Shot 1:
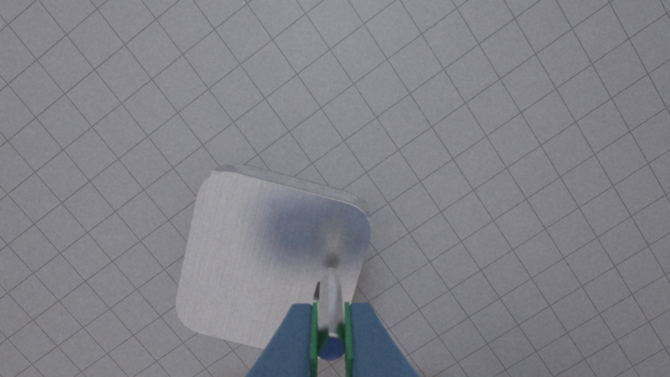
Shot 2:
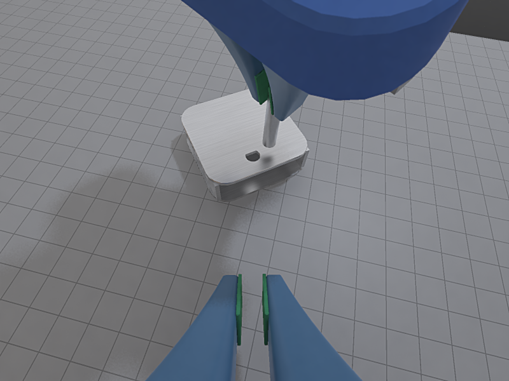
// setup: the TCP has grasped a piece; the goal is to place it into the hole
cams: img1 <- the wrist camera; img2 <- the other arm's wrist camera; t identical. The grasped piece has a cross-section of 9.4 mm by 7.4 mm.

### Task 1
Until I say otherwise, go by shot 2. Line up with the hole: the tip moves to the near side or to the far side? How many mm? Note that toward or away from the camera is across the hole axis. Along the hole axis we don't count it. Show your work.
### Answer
Shot 2: tip at [269, 143], hole at [252, 155]
Shot 1: tip at [329, 277], hole at [322, 292]
Let g be the gap along the axis, d the offset away from shot 2's camera, and s the offset to the right in shot 2
s ≈ 10.6 mm
In shot 2 it looks 9.2 mm out along the axis: 0.61 g + 0.79 d - 0.04 s = 9.2
In shot 1 it looks -6.5 mm out along the axis: 0.44 g - 0.59 d - 0.68 s = -6.5
Solving: g = 8.8 mm, d = 5.4 mm
=> near side, 5.4 mm

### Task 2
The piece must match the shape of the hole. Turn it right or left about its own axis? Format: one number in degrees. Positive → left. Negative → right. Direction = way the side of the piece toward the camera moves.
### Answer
-14

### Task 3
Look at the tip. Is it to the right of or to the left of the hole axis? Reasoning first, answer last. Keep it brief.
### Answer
Tip at [269, 143], hole at [252, 155]
Gap along the axis ≈ 8.7 mm
Pushed straight in, it lands at [268, 150]
Its miss has a component of 14.7 px right
Scale that way ≈ 1.39 px/mm
Offset = 14.7 / 1.39 = 10.6 mm
=> right

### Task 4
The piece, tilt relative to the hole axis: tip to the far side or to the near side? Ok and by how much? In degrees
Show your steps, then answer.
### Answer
Tip at [269, 143]
20 mm back along its center line: [271, 122]
If it were straight, that would be at [271, 122]
The difference has a component of 0.4 px to the near side
At about 1.17 px/mm, that's 0.4 / 1.17 = 0.3 mm
Its tail end leans asin(0.3 / 20) = 1° that way, so its tip points to the far side
=> far side, 1 degree

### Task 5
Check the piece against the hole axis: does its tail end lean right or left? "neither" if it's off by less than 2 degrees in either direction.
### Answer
neither

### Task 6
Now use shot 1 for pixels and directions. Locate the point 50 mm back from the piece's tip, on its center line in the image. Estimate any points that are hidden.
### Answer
[330, 347]

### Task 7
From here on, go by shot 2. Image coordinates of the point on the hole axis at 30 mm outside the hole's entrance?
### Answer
[254, 125]

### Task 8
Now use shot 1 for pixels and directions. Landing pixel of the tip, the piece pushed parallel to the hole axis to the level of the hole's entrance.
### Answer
[330, 269]
